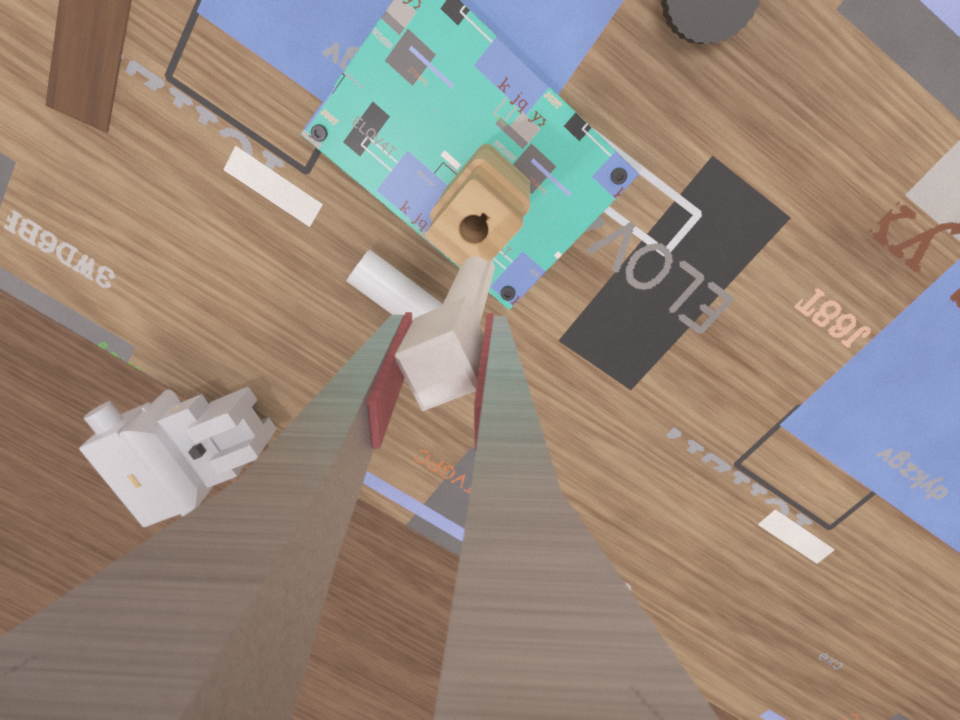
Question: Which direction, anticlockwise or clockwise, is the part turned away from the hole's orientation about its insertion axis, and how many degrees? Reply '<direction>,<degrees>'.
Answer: clockwise,25
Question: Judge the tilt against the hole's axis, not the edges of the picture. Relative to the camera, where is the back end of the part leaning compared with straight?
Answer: Toward the camera
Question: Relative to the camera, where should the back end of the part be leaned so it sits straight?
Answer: Away from the camera
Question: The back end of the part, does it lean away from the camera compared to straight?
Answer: No
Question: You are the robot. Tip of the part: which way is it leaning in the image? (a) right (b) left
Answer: a
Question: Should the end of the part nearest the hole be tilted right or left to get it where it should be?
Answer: left
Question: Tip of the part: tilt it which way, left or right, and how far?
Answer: 2° to the left
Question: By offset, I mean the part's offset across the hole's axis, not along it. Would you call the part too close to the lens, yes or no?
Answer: No
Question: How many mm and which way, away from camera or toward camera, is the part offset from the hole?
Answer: 8 mm away from the camera.
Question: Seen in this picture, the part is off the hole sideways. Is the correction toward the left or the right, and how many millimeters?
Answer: Toward the left, 4 mm
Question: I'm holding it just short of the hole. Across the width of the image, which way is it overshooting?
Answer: To the right.
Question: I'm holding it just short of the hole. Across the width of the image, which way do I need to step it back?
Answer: To the left.
